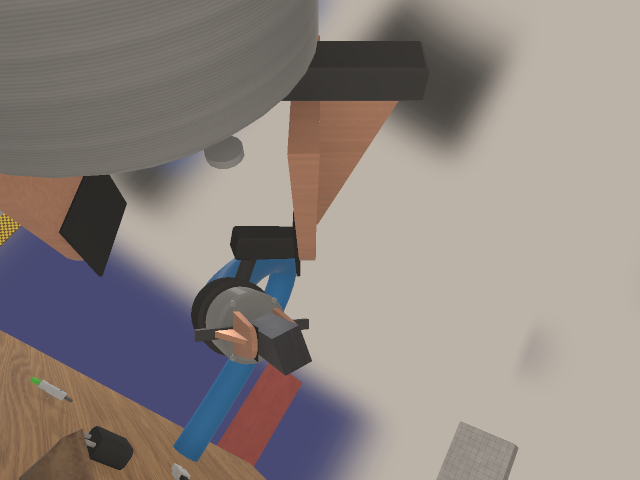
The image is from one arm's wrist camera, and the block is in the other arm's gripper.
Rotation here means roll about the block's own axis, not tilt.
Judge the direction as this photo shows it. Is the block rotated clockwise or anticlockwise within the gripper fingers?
Anticlockwise

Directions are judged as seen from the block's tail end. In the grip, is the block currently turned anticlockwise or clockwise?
Clockwise

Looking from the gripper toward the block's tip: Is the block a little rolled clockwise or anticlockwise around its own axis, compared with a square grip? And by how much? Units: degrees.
Clockwise, 20°

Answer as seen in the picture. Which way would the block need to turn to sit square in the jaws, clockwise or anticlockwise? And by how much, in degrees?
Clockwise, 20°
